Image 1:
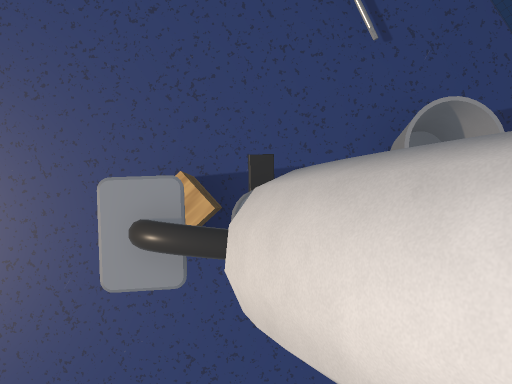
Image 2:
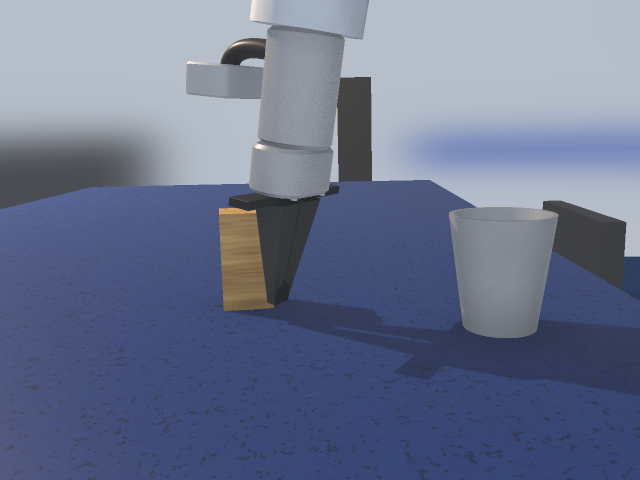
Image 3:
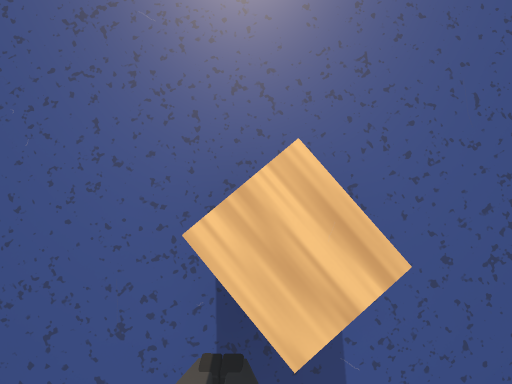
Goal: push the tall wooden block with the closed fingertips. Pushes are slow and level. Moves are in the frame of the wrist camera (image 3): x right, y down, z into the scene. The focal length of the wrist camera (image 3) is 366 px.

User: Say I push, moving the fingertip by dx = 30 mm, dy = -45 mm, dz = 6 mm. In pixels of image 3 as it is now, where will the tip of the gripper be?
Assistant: [299, 241]

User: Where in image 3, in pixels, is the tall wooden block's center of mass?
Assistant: [282, 246]

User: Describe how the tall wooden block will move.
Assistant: It slides, and turns counterclockwise by about 50° (seen from above).

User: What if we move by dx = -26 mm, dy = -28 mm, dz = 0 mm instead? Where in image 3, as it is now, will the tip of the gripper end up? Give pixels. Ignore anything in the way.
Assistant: [152, 289]
